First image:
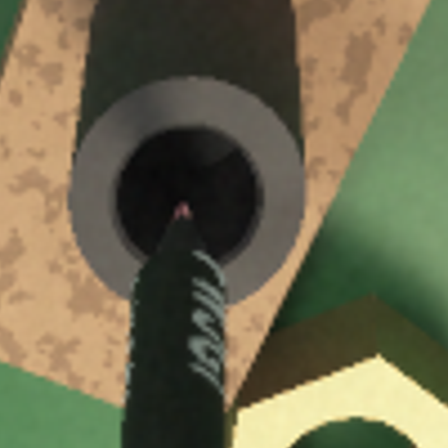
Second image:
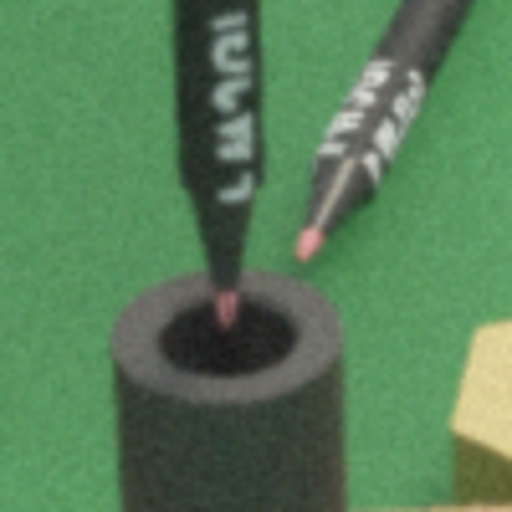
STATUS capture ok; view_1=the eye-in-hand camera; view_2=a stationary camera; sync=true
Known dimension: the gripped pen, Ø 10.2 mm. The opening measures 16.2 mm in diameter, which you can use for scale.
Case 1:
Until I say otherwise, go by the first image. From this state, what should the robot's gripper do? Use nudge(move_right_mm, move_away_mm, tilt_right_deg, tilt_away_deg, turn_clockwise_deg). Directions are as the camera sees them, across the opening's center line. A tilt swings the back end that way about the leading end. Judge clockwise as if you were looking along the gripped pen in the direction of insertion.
nudge(0.4, 0.2, 0, 0, 0)
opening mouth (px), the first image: [186, 202]
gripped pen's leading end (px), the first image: [182, 208]
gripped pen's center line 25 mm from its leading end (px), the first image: [178, 315]
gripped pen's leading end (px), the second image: [226, 322]
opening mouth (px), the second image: [227, 334]
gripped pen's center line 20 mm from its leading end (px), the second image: [221, 180]
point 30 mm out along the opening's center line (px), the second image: [218, 121]
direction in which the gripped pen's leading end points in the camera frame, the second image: [-0.01, 0.83, 0.55]
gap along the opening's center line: 0.2 cm
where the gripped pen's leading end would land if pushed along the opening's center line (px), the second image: [227, 336]
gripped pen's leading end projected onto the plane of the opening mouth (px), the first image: [183, 200]
